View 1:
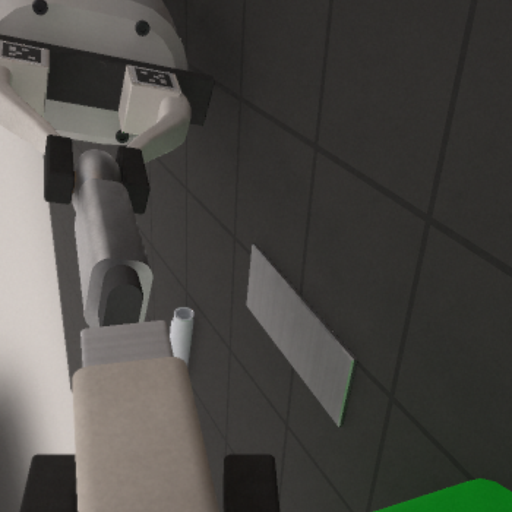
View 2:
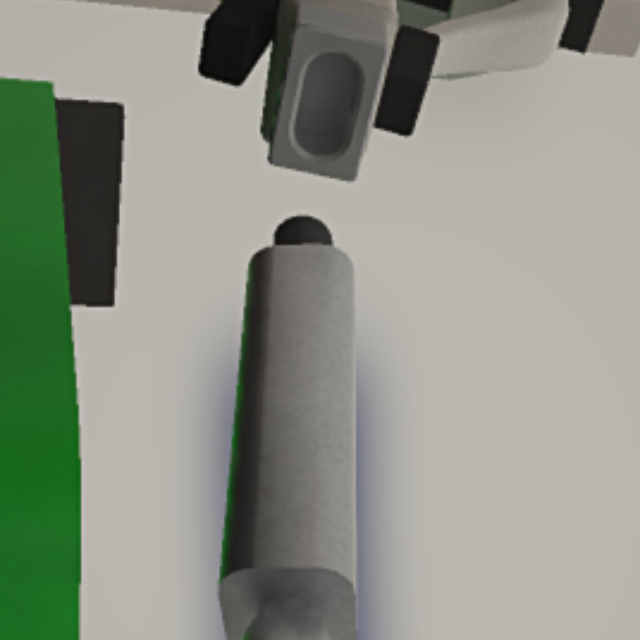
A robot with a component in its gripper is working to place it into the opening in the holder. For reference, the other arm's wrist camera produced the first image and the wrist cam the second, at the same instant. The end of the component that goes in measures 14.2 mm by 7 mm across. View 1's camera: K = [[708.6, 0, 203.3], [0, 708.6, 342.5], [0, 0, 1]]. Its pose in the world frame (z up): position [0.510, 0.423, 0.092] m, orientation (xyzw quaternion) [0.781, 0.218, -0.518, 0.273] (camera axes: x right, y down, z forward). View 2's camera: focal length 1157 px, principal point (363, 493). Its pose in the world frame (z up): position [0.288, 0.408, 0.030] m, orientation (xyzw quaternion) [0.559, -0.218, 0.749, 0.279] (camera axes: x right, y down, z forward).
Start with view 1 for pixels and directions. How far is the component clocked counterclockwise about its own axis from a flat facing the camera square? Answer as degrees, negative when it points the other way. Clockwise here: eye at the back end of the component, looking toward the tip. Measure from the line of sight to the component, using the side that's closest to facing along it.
19
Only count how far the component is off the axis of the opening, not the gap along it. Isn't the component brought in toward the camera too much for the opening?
No
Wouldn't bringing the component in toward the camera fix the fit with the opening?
Yes
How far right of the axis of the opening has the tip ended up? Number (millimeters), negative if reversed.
0.2
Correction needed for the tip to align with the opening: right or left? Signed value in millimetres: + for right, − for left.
-0.2
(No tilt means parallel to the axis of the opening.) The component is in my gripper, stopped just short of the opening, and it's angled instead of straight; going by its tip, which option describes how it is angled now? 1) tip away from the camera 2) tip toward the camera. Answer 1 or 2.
2
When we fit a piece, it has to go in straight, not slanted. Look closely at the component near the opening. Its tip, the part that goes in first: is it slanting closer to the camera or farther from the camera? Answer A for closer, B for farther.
A
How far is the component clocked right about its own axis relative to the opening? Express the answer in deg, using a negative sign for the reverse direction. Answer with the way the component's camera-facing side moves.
14
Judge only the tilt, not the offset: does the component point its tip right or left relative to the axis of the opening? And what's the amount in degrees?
2° right
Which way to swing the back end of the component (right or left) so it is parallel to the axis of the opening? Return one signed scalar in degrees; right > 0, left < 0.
2
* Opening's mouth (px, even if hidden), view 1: (128, 371)
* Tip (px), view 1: (122, 315)
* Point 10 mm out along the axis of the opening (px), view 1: (122, 330)
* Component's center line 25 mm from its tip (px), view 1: (110, 258)
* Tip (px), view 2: (304, 261)
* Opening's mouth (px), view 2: (326, 107)
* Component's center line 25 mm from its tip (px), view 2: (298, 407)
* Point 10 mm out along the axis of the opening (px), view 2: (325, 138)
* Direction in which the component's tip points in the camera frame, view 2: [-0.01, -0.76, 0.65]
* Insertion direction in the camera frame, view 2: [-0.01, -0.65, 0.76]
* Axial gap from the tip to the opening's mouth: 25.3 mm
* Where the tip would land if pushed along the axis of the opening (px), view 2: (309, 170)
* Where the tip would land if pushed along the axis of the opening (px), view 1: (135, 412)
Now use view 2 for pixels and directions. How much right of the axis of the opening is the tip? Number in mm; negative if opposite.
-2.0
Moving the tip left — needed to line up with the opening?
No
